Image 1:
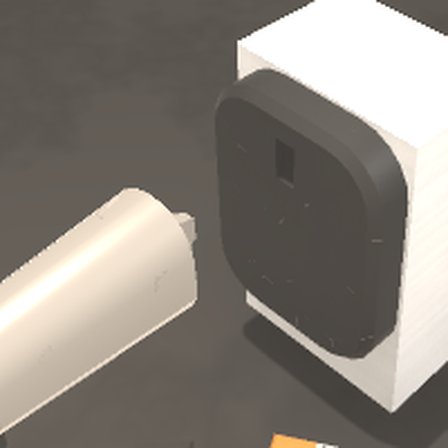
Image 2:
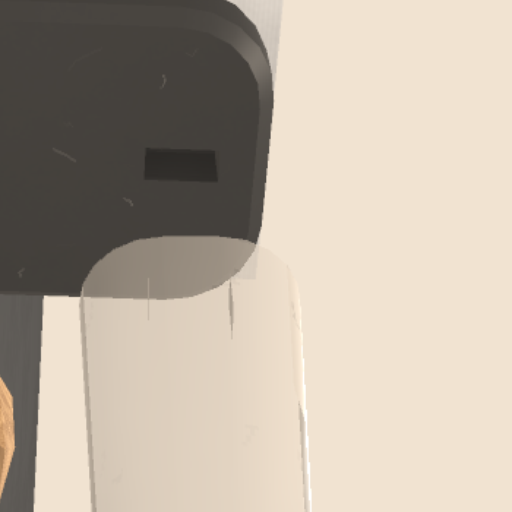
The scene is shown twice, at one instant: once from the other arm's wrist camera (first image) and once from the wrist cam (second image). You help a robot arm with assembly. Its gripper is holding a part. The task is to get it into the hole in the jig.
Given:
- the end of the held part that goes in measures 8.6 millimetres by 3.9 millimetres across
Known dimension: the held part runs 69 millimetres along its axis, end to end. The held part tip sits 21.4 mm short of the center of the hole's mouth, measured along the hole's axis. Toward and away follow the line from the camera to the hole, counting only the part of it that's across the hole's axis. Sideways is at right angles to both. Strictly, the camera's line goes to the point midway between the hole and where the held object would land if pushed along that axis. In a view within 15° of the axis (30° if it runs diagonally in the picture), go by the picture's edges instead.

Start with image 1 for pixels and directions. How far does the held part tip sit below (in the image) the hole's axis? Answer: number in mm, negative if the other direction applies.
0.1

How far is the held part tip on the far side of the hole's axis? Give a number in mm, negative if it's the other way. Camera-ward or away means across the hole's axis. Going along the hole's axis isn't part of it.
0.1

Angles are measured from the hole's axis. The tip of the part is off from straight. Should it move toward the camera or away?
toward

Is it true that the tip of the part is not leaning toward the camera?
Yes

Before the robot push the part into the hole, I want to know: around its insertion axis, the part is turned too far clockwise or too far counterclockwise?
Too far counterclockwise

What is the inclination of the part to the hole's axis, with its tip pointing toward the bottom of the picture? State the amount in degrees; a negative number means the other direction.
-2.3

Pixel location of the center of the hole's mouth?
(284, 163)

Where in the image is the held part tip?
(190, 225)

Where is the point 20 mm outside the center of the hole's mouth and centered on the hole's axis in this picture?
(197, 220)

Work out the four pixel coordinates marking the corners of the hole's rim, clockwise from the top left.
(275, 137), (294, 149), (293, 189), (276, 177)

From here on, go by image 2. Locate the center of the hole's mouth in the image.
(182, 165)

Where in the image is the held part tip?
(187, 263)

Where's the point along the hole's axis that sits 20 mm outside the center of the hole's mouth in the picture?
(188, 255)

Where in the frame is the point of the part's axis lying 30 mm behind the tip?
(199, 468)

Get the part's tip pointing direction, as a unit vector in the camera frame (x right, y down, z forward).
[0.00, -0.49, 0.87]

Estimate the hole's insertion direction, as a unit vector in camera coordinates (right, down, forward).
[0.00, -0.44, 0.90]

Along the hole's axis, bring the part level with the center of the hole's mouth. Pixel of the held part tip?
(180, 165)

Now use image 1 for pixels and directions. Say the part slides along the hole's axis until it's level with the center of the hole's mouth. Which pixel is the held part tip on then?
(284, 164)

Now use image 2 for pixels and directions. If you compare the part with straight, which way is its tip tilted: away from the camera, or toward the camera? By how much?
Toward the camera, 3.2 degrees
